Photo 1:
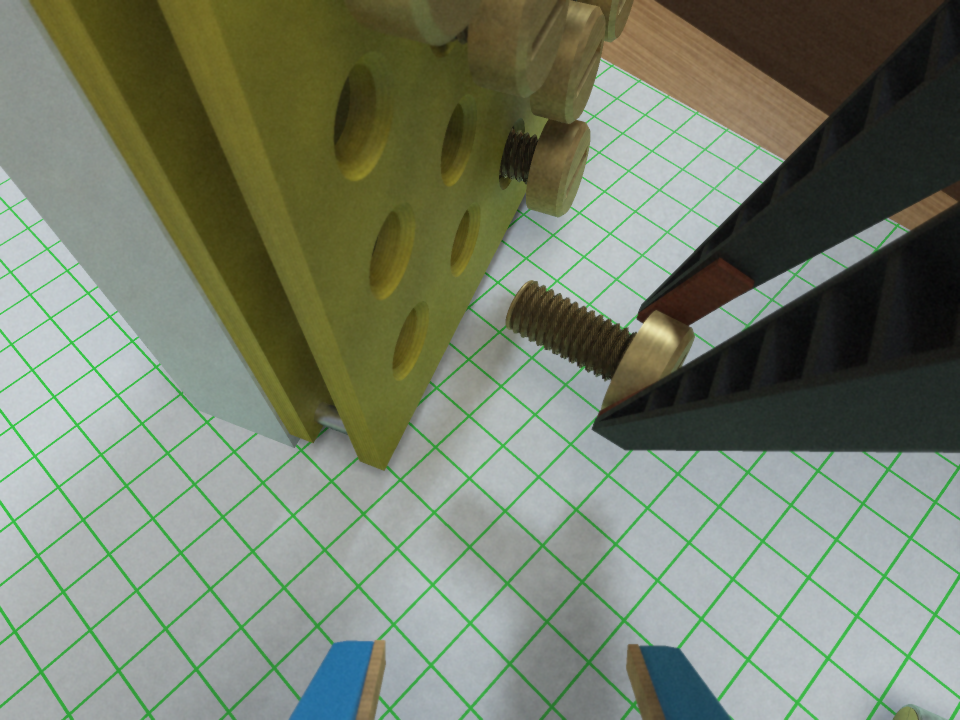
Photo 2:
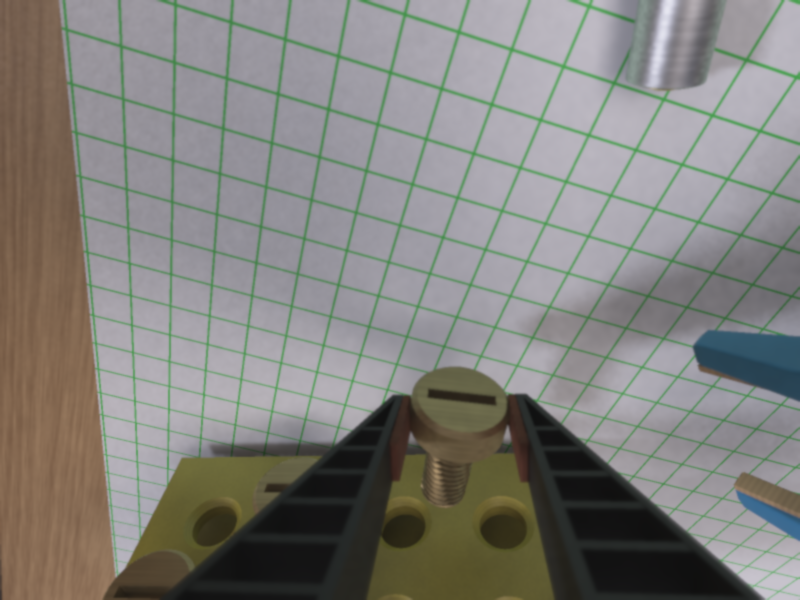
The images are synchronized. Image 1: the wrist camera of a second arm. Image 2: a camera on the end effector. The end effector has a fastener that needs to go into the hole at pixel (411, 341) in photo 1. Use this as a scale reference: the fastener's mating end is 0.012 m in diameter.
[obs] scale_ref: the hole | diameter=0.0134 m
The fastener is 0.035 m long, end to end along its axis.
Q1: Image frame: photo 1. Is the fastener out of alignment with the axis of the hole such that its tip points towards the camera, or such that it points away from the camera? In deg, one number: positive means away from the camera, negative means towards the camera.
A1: 6
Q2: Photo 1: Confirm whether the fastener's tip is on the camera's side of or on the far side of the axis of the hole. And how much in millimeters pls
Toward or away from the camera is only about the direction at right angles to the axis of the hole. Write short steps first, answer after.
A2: Photo 1: tip at [519, 304], hole at [411, 341]
Photo 2: tip at [442, 489], hole at [503, 522]
Let g be the gap along the axis, d the offset away from photo 1's camera, and s the offset downward in photo 1
s ≈ -14.4 mm
In photo 1 it looks 18.8 mm out along the axis: 0.95 g + 0.31 d + 0.02 s = 18.8
In photo 2 it looks -15.7 mm across the axis (right is positive): -0.57 d + 0.82 s = -15.7
Solving: g = 17.9 mm, d = 6.8 mm
Answer: far side, 6.8 mm
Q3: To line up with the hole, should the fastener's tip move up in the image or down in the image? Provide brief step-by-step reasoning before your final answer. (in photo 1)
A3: Tip at [519, 304], hole at [411, 341]
Gap along the axis ≈ 17.8 mm
Pushed straight in, it lands at [442, 279]
Its miss has a component of 68.2 px up in the image
Scale that way ≈ 4.75 px/mm
Offset = 68.2 / 4.75 = 14.4 mm
Answer: down
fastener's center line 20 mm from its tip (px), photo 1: [603, 348]
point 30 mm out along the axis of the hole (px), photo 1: [548, 388]
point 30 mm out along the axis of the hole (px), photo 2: [502, 453]
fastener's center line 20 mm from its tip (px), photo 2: [453, 439]
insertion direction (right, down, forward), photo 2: [0.11, 0.82, 0.57]
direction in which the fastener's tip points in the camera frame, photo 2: [-0.09, 0.81, 0.58]
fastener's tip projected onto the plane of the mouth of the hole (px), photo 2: [447, 527]
